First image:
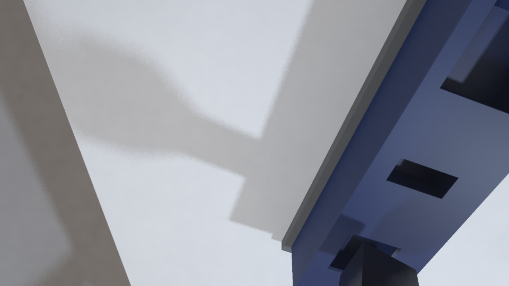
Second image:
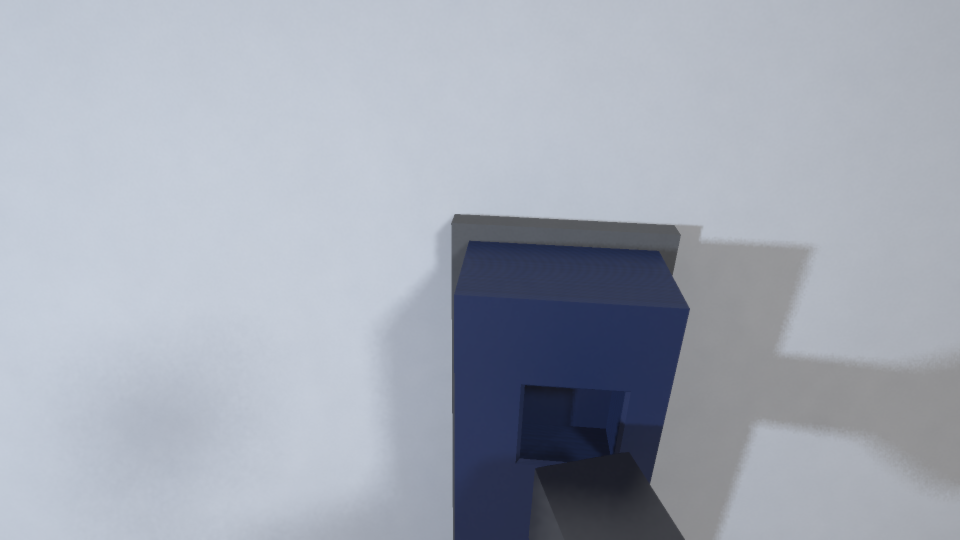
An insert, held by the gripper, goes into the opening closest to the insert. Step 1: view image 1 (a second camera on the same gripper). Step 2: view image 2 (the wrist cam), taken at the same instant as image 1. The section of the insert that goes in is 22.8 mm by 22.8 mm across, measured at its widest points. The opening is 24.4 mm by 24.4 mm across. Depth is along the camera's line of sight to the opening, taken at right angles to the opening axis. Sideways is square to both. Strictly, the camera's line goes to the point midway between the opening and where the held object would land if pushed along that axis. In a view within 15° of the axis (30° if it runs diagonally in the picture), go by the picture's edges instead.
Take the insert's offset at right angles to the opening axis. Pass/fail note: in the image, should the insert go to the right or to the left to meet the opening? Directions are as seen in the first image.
To the left

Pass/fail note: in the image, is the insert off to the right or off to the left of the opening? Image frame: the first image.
Off to the right

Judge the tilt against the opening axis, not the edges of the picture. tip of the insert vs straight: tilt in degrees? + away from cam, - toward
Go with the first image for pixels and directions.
+12°

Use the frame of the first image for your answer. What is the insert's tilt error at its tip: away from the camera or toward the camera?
The tip is off by 12° away from the camera.

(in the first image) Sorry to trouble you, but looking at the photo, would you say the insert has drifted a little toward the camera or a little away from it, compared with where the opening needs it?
toward

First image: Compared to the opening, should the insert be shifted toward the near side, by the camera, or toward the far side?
Toward the far side, 6.2 mm.

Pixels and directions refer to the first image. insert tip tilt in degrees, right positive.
13
